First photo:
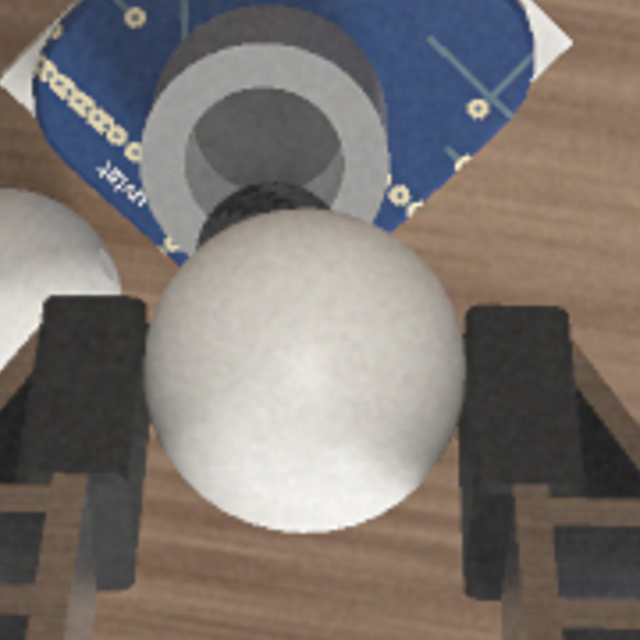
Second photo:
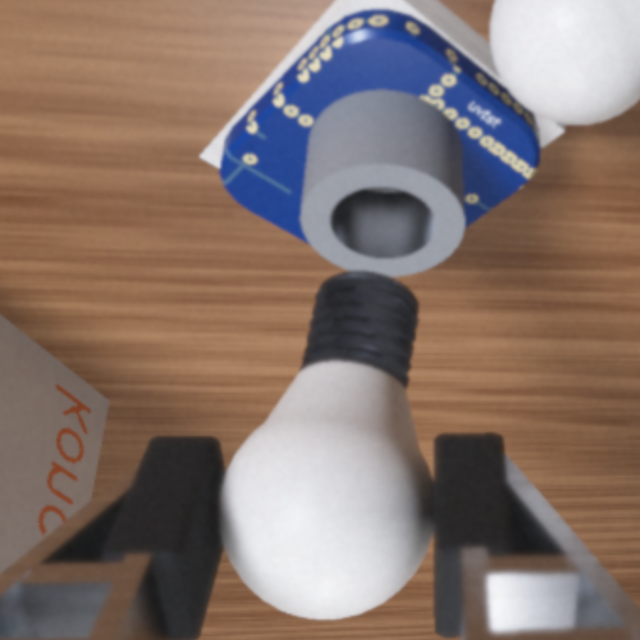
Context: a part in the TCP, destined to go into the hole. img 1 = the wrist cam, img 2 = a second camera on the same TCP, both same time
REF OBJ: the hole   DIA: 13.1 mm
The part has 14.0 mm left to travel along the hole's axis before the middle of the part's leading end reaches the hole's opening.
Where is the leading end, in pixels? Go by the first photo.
(270, 253)

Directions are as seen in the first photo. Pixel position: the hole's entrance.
(264, 164)

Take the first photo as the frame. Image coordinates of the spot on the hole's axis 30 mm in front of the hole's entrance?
(249, 298)

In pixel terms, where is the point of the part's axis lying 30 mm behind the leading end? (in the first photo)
(312, 396)

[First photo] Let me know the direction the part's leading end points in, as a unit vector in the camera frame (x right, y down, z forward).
[-0.11, -0.30, 0.95]

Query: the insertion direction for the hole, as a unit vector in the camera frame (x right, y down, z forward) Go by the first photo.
[0.01, -0.34, 0.94]

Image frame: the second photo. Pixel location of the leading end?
(369, 300)

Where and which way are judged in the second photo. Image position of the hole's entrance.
(383, 224)

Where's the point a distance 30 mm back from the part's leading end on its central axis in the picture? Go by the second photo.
(321, 554)

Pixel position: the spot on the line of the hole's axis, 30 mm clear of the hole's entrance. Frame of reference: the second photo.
(374, 434)

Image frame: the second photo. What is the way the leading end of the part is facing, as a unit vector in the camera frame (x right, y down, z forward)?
[0.09, -0.84, 0.53]

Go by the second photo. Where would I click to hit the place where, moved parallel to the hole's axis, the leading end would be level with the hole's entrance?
(373, 209)

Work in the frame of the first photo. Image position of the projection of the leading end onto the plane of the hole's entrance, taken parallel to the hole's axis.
(276, 195)

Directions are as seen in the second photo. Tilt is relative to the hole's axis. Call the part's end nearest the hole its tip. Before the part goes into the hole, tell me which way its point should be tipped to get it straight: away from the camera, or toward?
Away

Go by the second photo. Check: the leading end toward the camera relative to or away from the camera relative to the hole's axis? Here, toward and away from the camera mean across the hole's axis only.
Toward

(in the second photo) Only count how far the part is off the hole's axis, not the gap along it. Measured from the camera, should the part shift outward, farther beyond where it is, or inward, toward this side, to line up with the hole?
Outward

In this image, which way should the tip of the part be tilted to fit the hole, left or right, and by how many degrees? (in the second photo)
Left, 6 degrees

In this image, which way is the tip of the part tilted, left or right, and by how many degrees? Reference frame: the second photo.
Right, 6 degrees
